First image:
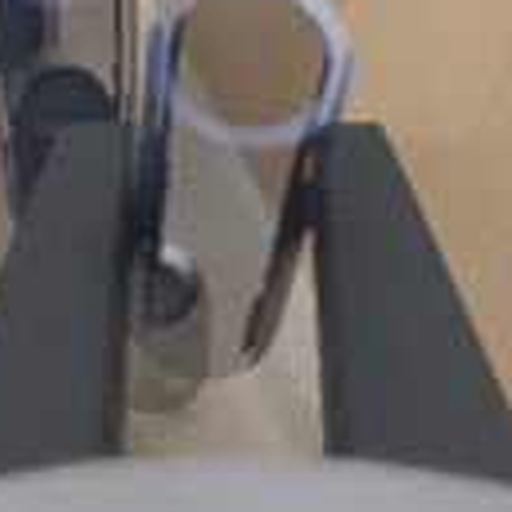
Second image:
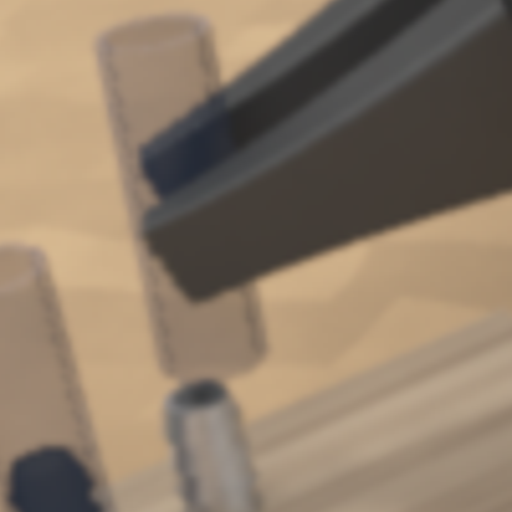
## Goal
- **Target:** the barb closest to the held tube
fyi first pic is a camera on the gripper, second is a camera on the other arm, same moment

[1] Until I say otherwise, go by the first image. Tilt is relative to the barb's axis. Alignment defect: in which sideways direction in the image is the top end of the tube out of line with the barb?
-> Right
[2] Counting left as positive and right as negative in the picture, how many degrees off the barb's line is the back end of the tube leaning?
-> -2°
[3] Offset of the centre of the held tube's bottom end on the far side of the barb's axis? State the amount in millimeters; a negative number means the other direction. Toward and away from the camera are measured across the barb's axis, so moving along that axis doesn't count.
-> -2.9
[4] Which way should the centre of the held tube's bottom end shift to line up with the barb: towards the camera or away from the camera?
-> away
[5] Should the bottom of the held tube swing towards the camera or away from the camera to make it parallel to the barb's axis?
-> towards
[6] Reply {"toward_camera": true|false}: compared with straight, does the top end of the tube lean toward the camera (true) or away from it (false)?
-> {"toward_camera": true}
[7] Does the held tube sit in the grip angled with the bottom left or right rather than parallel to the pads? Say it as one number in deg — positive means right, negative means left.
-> -4
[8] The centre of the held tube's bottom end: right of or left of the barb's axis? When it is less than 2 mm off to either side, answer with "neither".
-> right
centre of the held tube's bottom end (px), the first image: (204, 305)
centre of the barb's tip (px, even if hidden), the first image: (155, 285)
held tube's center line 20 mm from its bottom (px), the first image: (222, 207)
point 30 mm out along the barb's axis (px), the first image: (158, 114)
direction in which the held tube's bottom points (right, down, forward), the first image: [-0.08, 0.54, 0.84]
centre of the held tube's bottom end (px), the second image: (214, 360)
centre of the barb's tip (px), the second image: (195, 396)
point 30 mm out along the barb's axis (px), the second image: (142, 181)
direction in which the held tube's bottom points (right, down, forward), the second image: [0.15, 0.90, 0.40]
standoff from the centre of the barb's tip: 2.3 mm
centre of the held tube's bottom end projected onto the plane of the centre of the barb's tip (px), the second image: (217, 375)
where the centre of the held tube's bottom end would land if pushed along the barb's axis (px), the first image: (203, 316)
